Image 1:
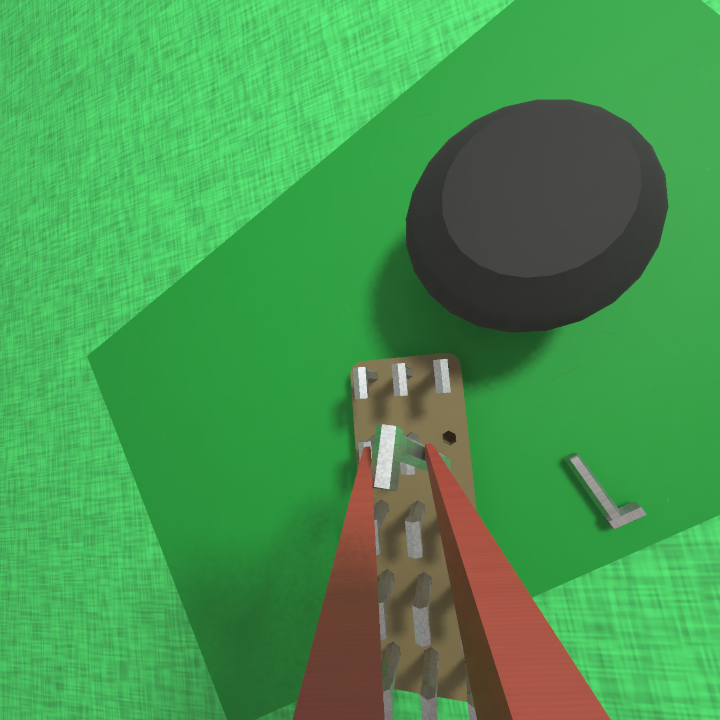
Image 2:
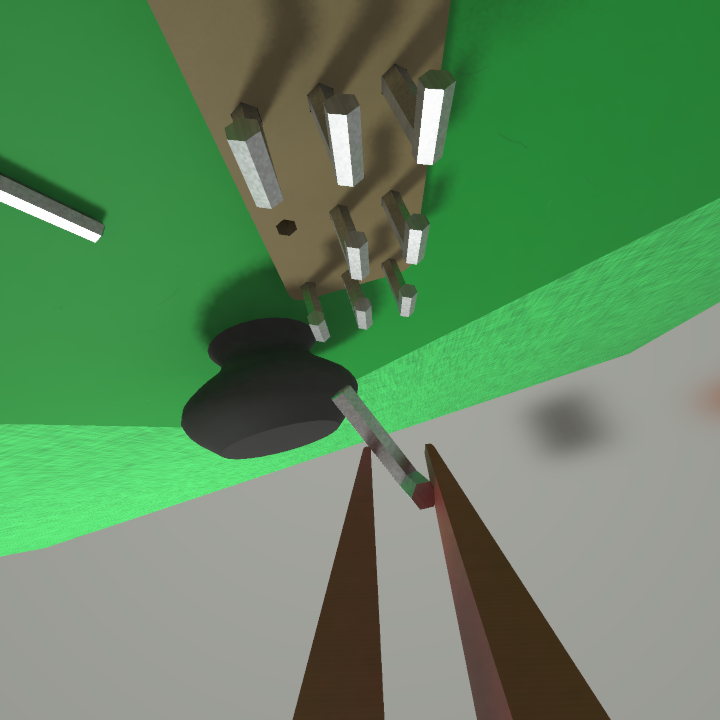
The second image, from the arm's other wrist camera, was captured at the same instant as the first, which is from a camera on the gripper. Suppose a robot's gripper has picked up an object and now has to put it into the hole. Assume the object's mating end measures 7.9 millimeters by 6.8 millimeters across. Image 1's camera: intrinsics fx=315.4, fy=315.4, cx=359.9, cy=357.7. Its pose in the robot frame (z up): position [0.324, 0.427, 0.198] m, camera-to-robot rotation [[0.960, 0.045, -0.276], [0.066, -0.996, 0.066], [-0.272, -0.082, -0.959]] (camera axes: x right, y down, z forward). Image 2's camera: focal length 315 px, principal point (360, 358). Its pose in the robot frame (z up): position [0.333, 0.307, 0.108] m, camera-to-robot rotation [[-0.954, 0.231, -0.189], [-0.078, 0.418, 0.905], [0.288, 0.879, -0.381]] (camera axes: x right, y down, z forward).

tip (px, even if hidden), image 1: (441, 465)
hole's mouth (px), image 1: (449, 437)
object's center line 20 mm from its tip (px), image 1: (414, 453)
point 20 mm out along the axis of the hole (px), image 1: (449, 444)
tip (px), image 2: (339, 391)
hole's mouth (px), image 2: (286, 227)
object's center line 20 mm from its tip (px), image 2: (380, 442)
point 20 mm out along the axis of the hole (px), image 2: (297, 268)
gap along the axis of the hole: 68.2 mm
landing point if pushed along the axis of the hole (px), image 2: (293, 228)
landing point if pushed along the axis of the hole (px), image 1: (444, 435)
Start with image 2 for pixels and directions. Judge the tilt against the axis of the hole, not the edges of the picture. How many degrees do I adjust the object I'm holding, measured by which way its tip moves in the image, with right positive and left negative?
22.3°
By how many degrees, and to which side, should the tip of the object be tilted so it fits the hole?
22.3° to the right
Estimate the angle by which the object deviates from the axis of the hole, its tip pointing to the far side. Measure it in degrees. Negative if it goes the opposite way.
-23.4
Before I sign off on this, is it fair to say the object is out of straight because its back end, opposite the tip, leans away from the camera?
Yes
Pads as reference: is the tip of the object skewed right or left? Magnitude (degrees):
34.6° left
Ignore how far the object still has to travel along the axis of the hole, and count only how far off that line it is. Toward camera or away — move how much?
1.1 mm toward the camera.
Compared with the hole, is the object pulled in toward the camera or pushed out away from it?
Pushed out
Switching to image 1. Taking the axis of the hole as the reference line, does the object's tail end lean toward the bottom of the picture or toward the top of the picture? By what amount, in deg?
21.0° up
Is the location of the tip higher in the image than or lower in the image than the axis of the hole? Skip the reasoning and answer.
higher
